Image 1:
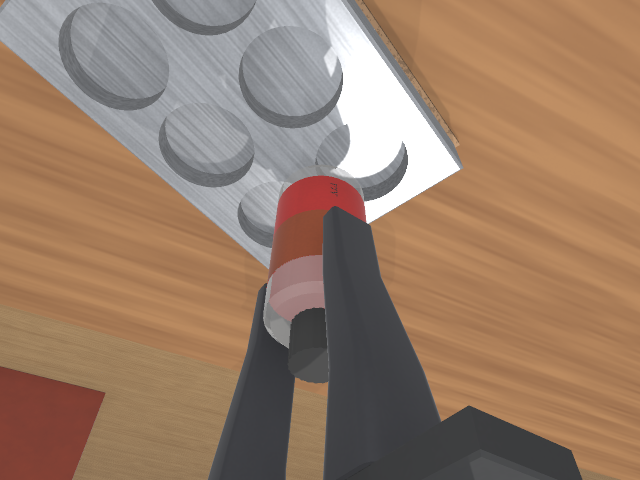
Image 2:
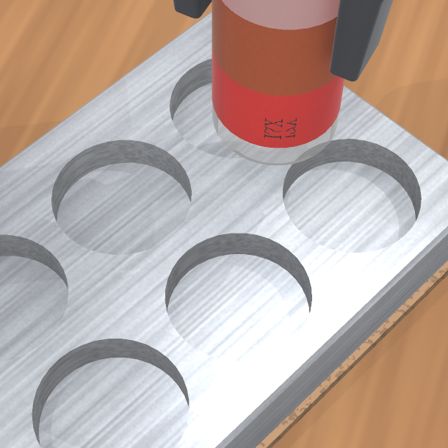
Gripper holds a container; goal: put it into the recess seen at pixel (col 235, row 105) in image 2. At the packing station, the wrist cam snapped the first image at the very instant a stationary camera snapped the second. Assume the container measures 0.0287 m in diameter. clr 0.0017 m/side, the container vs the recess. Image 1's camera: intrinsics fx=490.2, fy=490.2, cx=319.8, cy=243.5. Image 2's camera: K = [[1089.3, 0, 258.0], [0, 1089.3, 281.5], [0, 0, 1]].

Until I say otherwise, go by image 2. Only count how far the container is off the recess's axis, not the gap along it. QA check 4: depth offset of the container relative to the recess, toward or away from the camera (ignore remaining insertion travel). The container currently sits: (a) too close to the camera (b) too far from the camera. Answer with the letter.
a
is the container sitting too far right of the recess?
yes
